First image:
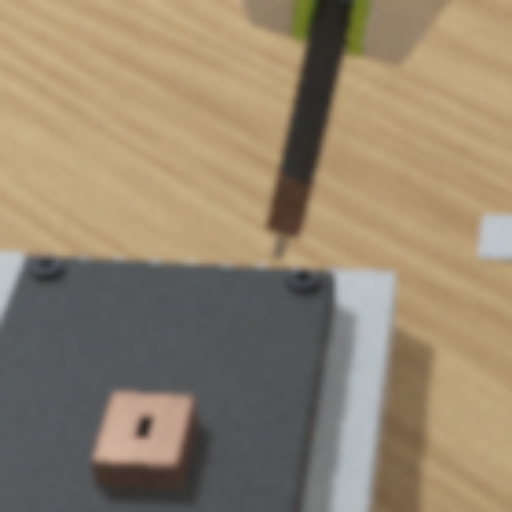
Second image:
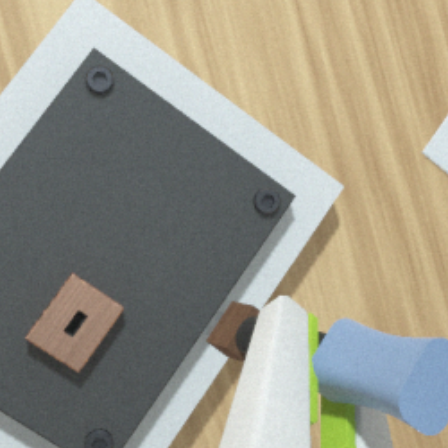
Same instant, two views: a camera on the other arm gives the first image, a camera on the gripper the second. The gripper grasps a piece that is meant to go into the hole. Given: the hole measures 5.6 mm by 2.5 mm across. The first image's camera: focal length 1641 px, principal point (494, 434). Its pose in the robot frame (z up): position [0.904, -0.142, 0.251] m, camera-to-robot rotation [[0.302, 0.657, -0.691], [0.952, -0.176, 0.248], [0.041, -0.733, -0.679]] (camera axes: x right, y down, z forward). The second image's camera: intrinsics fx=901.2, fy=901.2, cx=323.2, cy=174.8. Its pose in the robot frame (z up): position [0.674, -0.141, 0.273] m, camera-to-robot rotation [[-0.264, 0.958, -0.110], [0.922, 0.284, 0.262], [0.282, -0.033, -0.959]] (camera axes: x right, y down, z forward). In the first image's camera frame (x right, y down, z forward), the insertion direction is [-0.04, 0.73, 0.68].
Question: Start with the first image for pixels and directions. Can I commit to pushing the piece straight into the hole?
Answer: No. Tilt the piece's tail end 14° left and 6° toward the camera, pivoting on its tip. Move the piece 24.5 mm left and 12.2 mm toward the camera. Then slide it straight in.
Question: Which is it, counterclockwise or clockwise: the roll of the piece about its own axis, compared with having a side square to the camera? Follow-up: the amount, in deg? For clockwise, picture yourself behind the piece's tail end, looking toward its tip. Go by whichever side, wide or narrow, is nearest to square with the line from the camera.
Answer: Hard to tell from this view: somewhere between 9° clockwise and 32° counterclockwise. A closer look or another angle would help.
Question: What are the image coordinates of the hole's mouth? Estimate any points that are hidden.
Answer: (144, 427)
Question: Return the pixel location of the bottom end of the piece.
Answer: (279, 252)
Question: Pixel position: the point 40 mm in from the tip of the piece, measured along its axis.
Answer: (330, 23)
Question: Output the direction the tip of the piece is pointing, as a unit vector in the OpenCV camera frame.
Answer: [-0.26, 0.80, 0.54]
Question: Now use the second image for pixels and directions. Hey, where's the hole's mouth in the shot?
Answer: (75, 323)
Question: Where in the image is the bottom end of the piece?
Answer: (216, 325)
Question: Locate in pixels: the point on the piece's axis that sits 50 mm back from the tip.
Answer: (352, 363)
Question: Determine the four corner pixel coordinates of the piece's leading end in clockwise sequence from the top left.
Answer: (220, 311), (227, 317), (213, 338), (206, 333)
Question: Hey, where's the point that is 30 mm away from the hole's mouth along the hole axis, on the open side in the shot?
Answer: (78, 343)
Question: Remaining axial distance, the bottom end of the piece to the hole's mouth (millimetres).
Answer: 24.4 mm
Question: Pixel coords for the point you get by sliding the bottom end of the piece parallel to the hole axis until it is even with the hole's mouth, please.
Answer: (199, 311)
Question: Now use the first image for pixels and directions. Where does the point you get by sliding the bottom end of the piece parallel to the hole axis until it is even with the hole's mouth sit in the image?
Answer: (286, 366)
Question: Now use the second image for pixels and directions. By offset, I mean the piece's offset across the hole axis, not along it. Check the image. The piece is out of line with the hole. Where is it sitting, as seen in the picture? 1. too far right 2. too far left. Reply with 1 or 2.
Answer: 1
